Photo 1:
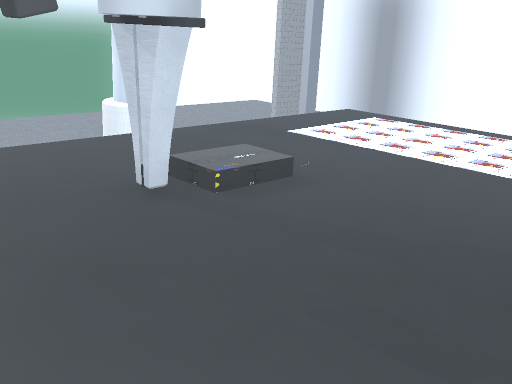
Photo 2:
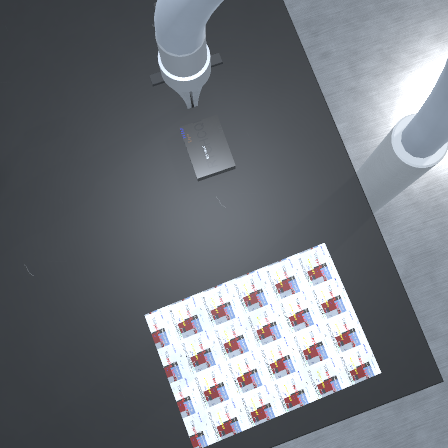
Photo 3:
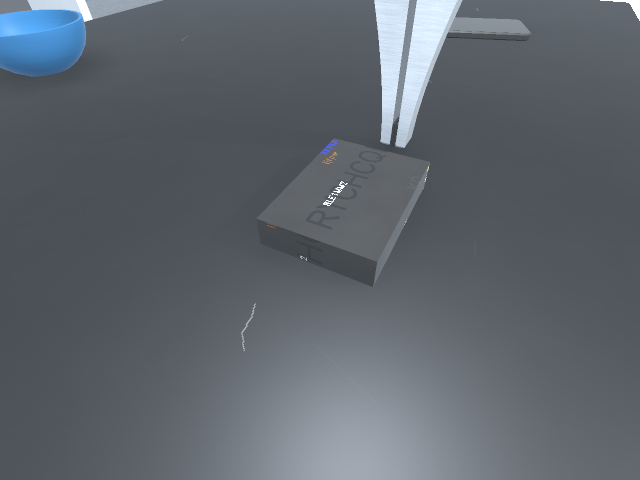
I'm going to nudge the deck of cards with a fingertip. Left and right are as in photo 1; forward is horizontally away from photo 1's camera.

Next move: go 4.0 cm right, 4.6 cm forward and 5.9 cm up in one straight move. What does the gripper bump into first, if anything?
Nothing
